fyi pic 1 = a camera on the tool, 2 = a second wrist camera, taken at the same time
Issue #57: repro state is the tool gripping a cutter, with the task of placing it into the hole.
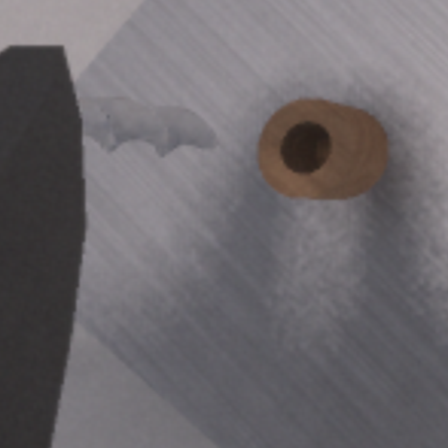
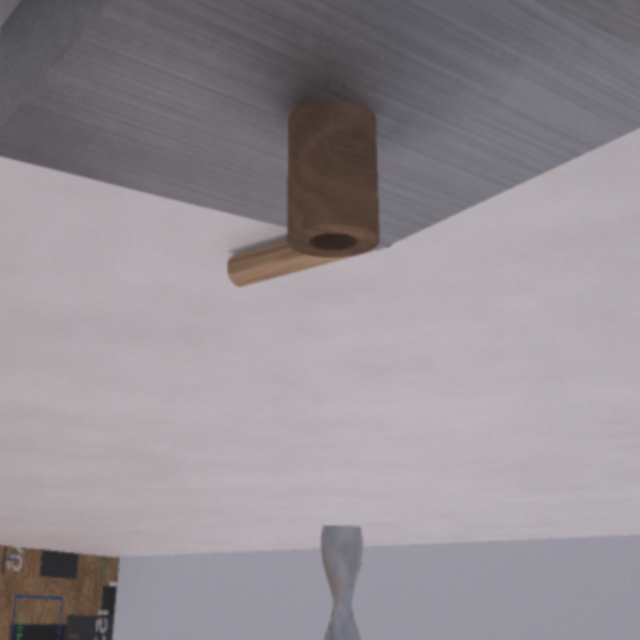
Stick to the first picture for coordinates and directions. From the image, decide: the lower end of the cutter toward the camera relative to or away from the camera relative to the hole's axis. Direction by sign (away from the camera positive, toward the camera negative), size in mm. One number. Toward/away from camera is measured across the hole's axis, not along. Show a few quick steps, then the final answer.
The first picture: leading end at (197, 135), hole at (306, 147)
The second picture: leading end at (341, 526), hole at (333, 241)
Let g be the gap along the axis, d the offset away from the first picture's camera, and s the offset downward in the first picture
s ≈ 0.2 mm
In the first picture it looks 9.4 mm out along the axis: 0.29 g + 0.96 d = 9.4
In the second picture it looks 28.3 mm out along the axis: 0.93 g + 0.05 d - 0.35 s = 28.3
Solving: g = 30.5 mm, d = 0.6 mm
=> 0.6
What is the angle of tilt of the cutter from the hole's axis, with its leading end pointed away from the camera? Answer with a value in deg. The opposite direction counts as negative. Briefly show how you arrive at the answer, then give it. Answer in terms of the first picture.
If it were straight, the cutter would be seen about 21° from end-on
It's seen about 21° from end-on
Its rear end leans 21 - 21 = 0°
=> 0
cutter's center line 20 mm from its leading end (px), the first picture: (97, 123)
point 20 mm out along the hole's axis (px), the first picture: (243, 139)
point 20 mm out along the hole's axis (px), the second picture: (334, 420)
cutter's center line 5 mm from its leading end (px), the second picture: (342, 581)
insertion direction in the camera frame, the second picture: [-0.01, -0.89, 0.45]
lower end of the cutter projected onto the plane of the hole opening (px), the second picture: (338, 241)
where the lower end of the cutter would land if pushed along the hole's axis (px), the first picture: (300, 149)
